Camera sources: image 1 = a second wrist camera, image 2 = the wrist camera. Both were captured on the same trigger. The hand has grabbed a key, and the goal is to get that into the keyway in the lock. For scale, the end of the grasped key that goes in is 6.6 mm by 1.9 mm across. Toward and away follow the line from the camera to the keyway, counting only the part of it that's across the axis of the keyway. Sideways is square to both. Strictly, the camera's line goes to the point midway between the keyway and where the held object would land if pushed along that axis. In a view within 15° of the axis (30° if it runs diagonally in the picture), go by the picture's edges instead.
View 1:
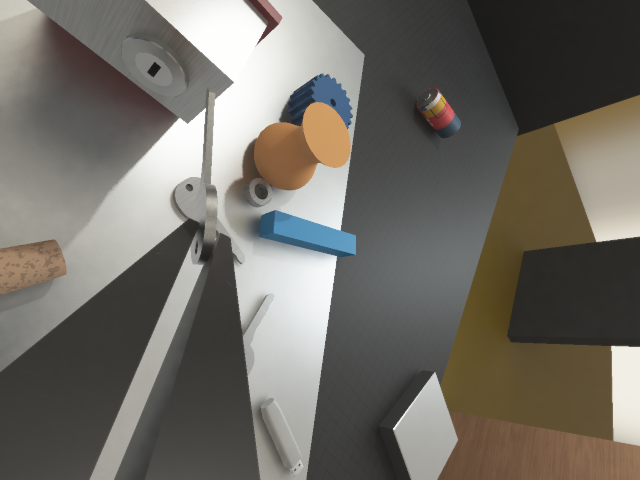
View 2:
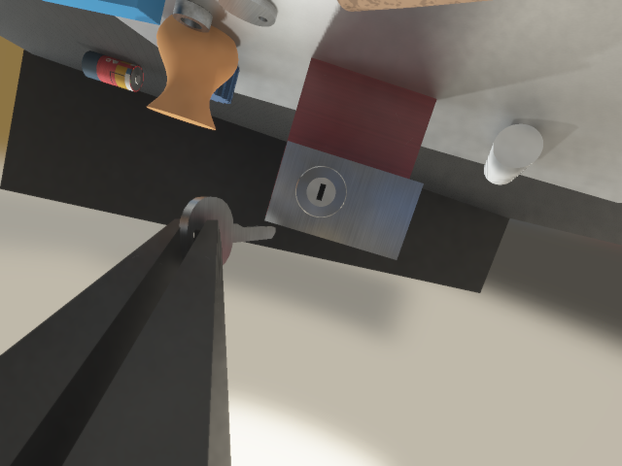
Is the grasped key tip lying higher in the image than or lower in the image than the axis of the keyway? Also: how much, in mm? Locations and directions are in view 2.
15.4 mm lower

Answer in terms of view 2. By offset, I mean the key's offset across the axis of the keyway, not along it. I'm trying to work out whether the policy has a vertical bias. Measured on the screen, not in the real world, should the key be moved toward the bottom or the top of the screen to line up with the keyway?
Top

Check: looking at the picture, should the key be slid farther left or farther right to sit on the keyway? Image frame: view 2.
Farther right

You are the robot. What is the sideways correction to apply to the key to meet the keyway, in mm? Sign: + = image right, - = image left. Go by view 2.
+20.1 mm

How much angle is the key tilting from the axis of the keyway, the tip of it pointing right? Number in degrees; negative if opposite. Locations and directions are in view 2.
22

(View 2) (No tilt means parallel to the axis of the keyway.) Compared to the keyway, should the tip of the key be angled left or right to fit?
Left.

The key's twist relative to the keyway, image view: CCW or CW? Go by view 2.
CCW

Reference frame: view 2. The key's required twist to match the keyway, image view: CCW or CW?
CW

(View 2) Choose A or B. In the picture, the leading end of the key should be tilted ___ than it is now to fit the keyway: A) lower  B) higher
B

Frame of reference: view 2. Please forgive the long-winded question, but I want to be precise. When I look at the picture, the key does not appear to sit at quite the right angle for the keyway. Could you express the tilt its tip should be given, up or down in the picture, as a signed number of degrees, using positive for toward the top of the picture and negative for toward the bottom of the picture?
+6°
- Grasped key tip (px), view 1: (210,89)
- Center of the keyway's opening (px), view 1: (154,69)
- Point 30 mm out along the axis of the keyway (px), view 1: (106,133)
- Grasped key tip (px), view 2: (273,230)
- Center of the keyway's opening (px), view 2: (321,192)
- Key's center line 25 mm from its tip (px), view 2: (240,232)
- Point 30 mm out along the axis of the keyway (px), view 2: (324,195)
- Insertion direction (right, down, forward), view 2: [-0.01, -0.16, 0.99]
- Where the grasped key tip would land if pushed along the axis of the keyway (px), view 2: (275,227)
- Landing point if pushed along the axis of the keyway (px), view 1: (220,72)
